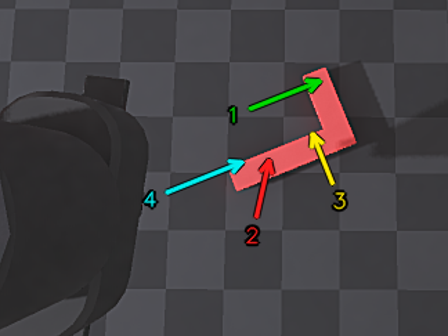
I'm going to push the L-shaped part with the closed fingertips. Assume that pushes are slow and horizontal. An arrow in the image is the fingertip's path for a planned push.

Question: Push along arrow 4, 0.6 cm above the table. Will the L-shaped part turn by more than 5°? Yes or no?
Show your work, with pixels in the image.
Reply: The push goes from [167, 192] to [241, 162].
In the image, it goes mostly right.
The center of mass is at [302, 137].
The push's line passes through the center of mass.
Pushing right, through the center of mass, slides it with almost no turn.
Answer: No
